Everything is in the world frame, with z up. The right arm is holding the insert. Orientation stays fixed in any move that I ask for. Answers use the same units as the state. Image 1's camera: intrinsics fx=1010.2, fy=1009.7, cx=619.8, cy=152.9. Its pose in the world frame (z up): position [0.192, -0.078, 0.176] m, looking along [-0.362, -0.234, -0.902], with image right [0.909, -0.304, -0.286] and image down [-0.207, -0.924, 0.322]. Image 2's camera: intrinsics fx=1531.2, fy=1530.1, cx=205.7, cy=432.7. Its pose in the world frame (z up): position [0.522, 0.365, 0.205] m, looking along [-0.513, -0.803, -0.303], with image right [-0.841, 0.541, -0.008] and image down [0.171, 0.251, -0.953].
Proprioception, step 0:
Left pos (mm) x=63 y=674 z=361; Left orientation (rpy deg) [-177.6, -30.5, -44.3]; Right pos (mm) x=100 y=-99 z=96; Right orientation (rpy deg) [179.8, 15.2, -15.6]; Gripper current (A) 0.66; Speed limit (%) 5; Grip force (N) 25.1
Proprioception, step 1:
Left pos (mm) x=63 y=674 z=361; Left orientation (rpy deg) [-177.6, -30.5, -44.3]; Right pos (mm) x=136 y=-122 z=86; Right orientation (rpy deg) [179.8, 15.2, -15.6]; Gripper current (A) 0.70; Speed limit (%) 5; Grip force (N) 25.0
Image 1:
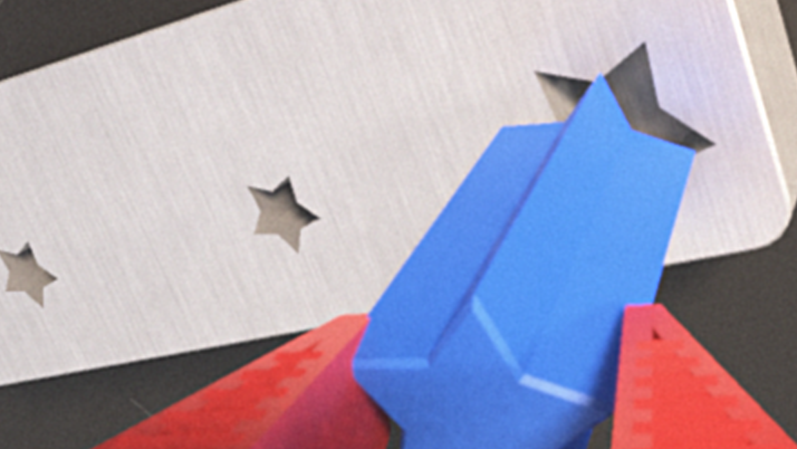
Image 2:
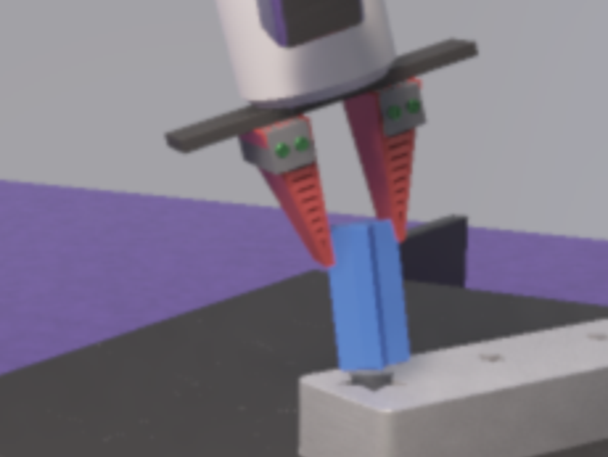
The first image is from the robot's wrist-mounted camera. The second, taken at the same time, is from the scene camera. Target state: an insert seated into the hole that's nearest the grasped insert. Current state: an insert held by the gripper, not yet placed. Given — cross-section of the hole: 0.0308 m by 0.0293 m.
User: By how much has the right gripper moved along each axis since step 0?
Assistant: x=36 y=-23 z=-10
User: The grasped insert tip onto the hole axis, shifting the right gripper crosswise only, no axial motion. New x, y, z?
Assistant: x=138 y=-120 z=86
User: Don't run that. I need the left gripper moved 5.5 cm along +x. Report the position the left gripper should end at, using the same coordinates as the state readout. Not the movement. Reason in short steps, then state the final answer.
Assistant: Now at x=63 y=674 z=361
Move by x=55 y=0 z=0
x: 63 + 55 = 118
y: 674 + 0 = 674
z: 361 + 0 = 361
=> x=118 y=674 z=361
